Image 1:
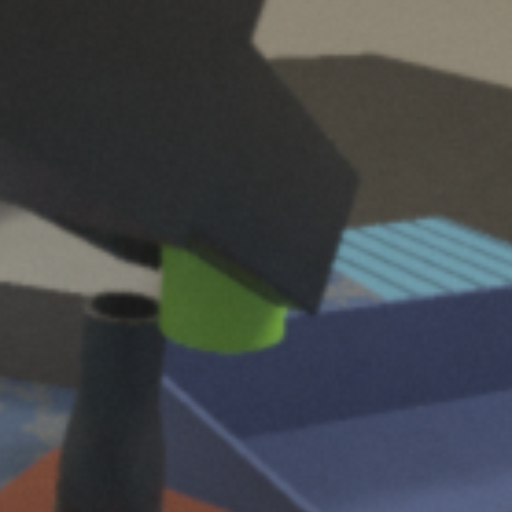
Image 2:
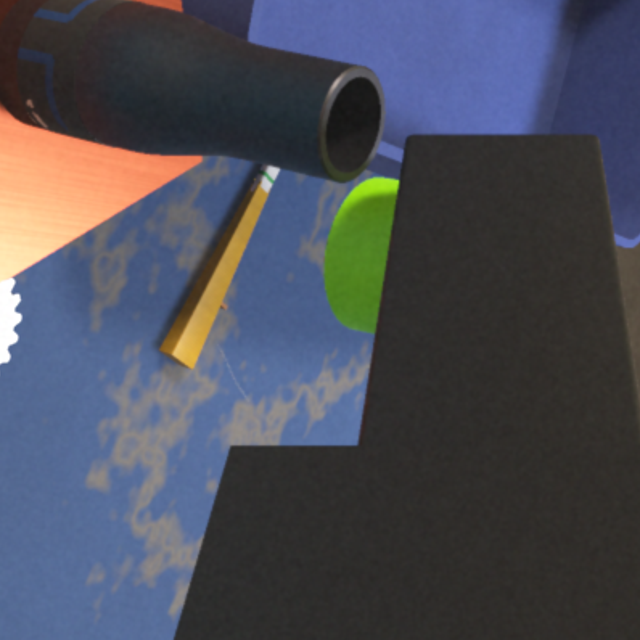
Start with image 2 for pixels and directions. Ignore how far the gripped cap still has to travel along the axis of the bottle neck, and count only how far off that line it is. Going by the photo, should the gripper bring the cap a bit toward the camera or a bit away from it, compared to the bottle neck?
A bit toward the camera, 8 mm.
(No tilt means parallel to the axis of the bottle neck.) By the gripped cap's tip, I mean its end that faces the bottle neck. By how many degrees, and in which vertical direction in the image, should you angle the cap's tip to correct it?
4° up
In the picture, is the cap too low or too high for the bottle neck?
It's too low in the picture.
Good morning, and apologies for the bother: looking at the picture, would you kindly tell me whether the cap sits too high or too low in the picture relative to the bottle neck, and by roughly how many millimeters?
Too low, by 13 mm
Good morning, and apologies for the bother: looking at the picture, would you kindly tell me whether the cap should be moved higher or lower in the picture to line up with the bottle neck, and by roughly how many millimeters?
Higher, by 13 mm
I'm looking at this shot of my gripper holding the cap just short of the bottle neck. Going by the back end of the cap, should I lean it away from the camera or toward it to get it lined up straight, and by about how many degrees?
Away from the camera, 2°
